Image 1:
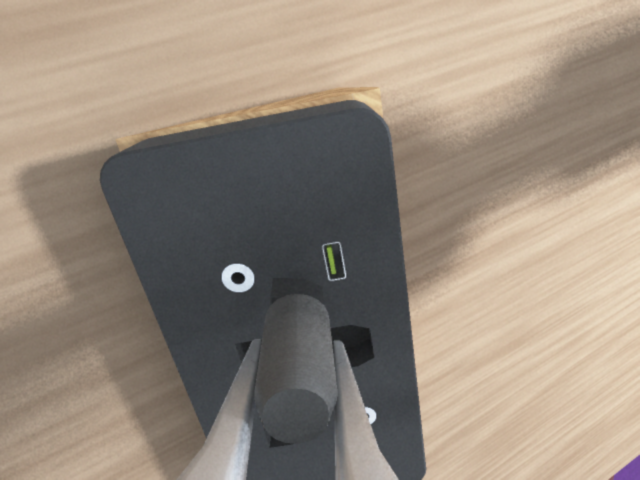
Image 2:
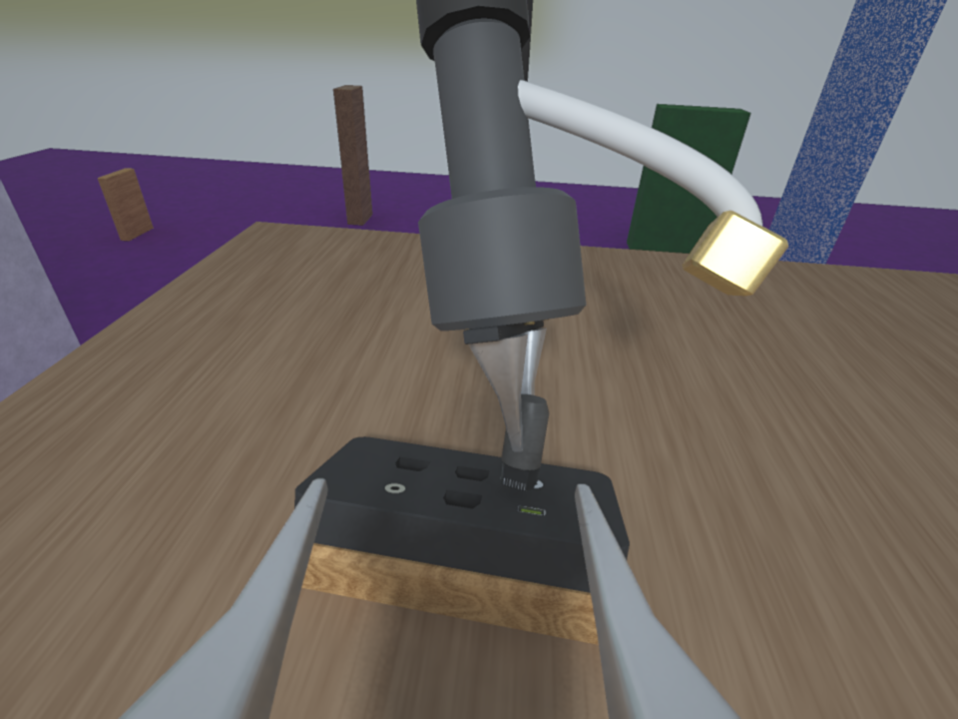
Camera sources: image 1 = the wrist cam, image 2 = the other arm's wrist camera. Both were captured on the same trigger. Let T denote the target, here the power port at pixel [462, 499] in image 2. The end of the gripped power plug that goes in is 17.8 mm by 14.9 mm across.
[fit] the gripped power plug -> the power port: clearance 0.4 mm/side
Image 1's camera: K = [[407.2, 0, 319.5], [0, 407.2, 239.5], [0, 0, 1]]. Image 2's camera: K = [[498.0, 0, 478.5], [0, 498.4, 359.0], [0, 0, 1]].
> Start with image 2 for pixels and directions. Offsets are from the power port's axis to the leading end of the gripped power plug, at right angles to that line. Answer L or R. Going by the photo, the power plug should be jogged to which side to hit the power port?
L
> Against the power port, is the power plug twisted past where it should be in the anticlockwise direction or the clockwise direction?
clockwise
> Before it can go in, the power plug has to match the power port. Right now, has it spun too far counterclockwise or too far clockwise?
clockwise
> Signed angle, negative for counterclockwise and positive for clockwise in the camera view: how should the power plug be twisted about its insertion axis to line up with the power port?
-12°
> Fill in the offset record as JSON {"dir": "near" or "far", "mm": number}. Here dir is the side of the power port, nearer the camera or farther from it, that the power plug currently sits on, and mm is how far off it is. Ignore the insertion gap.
{"dir": "far", "mm": 11.8}
